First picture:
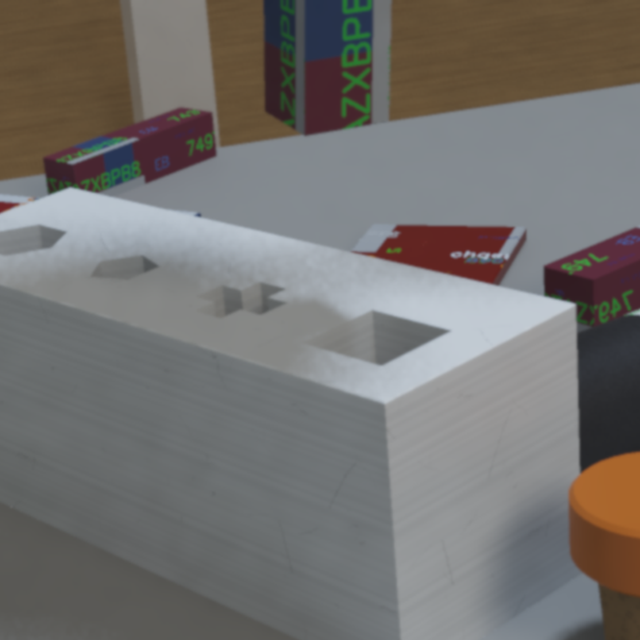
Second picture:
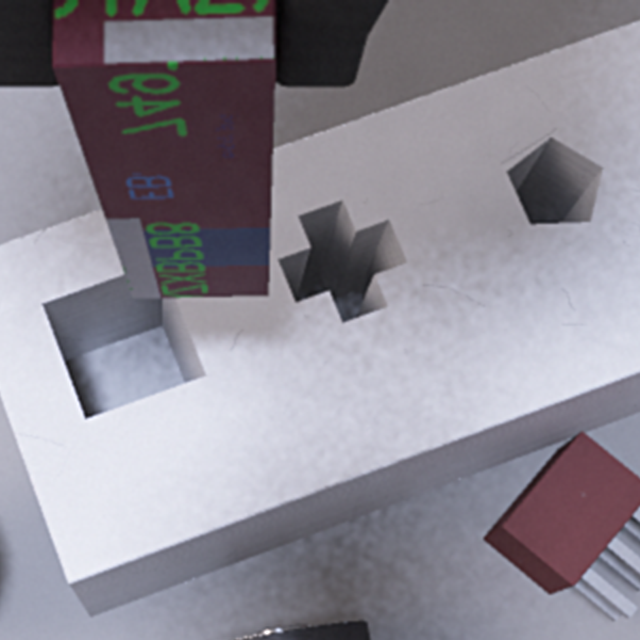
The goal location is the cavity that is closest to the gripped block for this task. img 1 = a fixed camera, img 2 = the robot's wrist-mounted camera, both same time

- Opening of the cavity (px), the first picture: (376, 336)
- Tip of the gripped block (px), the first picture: (325, 117)
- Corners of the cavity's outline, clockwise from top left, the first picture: (301, 343), (372, 309), (452, 330), (381, 366)
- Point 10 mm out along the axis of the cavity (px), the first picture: (373, 290)
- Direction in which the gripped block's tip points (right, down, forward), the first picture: [0.07, 0.90, 0.42]
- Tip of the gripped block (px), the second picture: (200, 232)
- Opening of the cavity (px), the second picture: (123, 339)
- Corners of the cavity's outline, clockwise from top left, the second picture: (41, 303), (161, 261), (206, 375), (85, 419)
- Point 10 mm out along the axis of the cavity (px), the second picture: (121, 321)
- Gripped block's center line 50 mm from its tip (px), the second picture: (179, 73)
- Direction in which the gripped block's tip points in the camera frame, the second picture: [0.06, 0.15, 0.99]
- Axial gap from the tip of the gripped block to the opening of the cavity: 43.3 mm
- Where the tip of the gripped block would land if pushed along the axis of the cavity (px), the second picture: (194, 327)
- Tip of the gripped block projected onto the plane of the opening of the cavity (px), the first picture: (341, 321)

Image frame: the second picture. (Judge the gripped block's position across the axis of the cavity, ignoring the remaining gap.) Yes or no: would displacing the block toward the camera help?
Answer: Yes

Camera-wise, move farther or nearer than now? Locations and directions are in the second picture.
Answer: Nearer

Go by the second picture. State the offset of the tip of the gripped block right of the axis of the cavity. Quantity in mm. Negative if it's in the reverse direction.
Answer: +11.5

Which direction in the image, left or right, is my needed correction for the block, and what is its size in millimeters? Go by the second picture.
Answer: Left, 11.5 mm

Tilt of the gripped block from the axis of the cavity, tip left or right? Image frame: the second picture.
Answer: Right

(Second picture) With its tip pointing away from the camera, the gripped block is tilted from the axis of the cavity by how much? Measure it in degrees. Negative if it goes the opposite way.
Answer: +3

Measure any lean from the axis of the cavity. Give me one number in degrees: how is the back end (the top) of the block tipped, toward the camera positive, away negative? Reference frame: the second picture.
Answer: +3°

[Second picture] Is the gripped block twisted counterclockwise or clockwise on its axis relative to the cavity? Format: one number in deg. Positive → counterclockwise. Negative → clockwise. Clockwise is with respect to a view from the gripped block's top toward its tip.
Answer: -21

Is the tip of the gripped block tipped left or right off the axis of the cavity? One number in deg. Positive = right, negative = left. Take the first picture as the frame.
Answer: -4

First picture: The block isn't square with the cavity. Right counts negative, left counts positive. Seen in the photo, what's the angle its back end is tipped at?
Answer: -4°
